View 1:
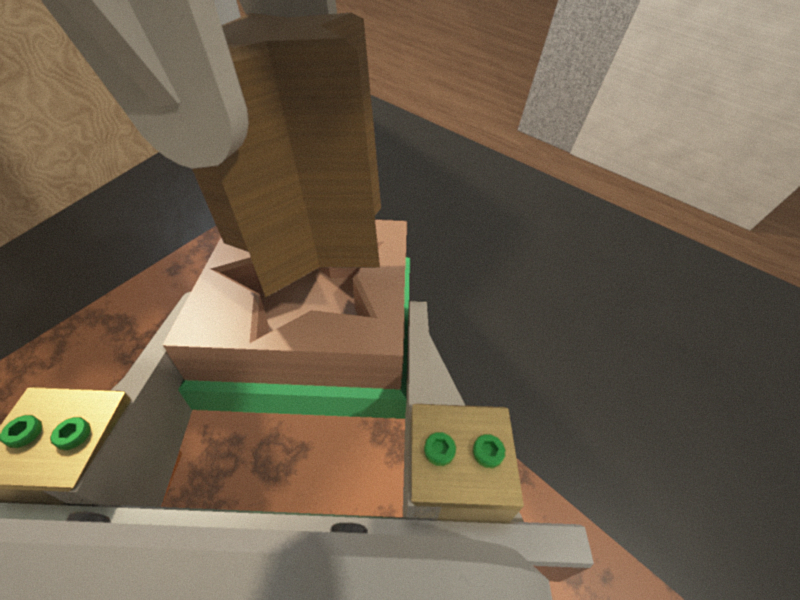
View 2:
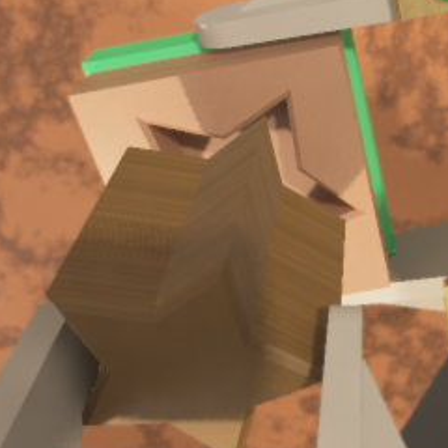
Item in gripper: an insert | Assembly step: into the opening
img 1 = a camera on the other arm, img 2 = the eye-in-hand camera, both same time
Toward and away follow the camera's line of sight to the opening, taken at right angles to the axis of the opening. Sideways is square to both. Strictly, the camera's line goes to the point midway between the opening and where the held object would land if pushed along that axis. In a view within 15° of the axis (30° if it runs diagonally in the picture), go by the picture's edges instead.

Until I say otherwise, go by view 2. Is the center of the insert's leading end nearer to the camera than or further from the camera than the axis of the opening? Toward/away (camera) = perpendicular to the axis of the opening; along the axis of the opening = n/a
Nearer
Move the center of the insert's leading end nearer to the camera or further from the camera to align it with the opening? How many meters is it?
0.002 m further
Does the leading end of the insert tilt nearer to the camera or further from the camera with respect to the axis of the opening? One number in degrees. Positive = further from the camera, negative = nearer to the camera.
-5
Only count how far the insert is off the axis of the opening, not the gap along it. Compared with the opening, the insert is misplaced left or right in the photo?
Left
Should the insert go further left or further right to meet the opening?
right
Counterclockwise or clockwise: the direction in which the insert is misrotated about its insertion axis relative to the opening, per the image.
counterclockwise
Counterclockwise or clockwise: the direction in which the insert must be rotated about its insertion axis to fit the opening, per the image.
clockwise
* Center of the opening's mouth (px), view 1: [304, 273]
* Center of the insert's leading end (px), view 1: [311, 243]
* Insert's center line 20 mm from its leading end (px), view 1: [289, 154]
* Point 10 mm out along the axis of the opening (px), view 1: [298, 238]
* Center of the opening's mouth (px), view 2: [243, 200]
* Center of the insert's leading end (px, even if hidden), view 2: [232, 209]
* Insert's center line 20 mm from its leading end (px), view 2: [212, 282]
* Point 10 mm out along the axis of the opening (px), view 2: [236, 226]
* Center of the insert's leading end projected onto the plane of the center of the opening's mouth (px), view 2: [239, 186]
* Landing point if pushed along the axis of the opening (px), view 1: [316, 273]
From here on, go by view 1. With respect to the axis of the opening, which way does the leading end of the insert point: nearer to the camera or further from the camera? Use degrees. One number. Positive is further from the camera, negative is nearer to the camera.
-4
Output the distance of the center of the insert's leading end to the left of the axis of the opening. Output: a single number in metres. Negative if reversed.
-0.003
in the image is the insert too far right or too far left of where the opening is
too far right
